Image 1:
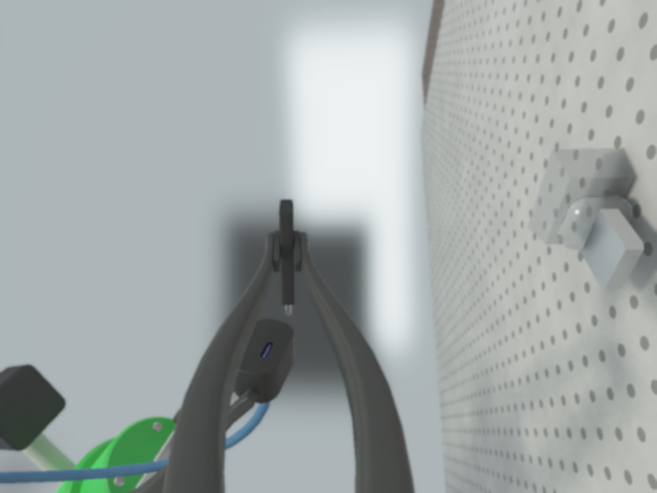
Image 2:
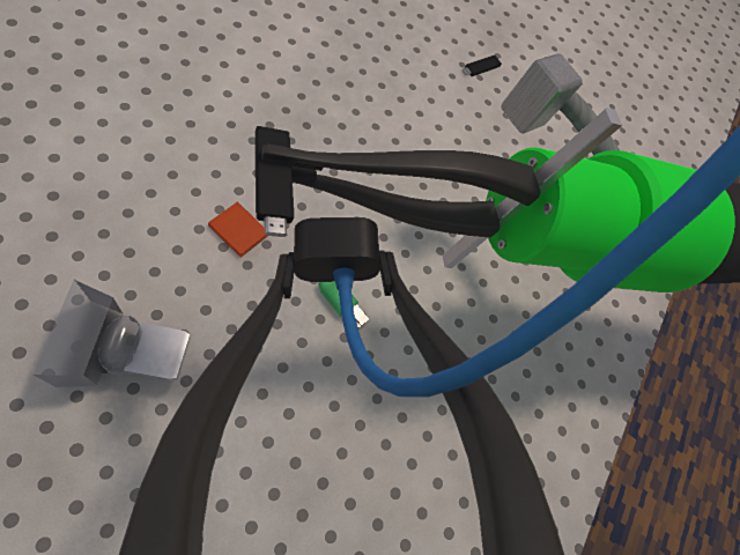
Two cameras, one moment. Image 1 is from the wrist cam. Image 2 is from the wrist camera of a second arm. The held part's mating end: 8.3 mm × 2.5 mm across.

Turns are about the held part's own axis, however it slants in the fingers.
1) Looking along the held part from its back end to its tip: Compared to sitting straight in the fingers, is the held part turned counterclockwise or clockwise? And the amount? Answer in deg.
Clockwise, 1.6°
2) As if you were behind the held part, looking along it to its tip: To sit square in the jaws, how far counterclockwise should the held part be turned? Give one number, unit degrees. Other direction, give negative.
1.6
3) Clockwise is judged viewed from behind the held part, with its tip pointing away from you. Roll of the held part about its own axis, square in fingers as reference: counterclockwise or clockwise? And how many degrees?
Clockwise, 1.6°
